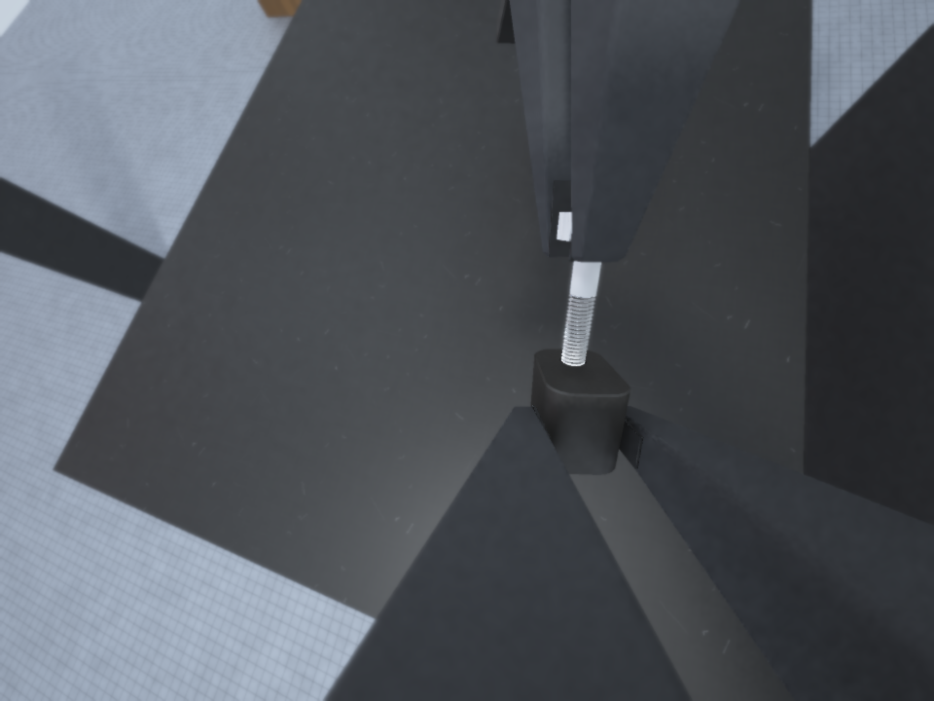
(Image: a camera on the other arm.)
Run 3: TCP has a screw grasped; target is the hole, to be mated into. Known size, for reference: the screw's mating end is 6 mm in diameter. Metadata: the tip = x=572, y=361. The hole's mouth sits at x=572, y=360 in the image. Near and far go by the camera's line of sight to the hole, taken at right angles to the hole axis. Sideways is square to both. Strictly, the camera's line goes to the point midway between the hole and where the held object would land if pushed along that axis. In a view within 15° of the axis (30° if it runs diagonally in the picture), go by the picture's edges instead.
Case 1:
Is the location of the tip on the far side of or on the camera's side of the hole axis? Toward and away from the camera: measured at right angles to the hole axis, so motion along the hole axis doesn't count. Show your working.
Tip at x=572, y=361, hole at x=572, y=360
Gap along the axis ≈ 2.7 mm
Pushed straight in, it lands at x=571, y=370
Its miss has a component of 10.1 px towards the camera
Scale that way ≈ 1.41 px/mm
Offset = 10.1 / 1.41 = 7.2 mm
Answer: Camera's side

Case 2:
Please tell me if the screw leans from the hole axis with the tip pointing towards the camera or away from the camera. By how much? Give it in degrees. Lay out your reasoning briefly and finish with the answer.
If it were straight, the screw would be seen about 68° from end-on
It's seen about 65° from end-on
Its tail end leans 68 - 65 = 3° towards the camera, so its tip points away from the camera
Answer: Away, 3°

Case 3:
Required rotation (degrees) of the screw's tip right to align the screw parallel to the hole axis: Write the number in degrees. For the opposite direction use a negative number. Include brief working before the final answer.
Tip at x=572, y=361
20 mm back along its center line: x=584, y=283
If it were straight, that would be at x=582, y=282
The difference has a component of 2.1 px right
At about 4.57 px/mm, that's 2.1 / 4.57 = 0.5 mm
Its tail end leans asin(0.5 / 20) = 1° that way, so its tip points left
Answer: 1

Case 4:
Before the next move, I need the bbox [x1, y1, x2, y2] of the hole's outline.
[559, 355, 586, 365]

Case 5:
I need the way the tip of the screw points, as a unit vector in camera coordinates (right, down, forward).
[0.01, 0.91, 0.41]

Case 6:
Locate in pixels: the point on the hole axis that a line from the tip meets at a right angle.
x=573, y=351
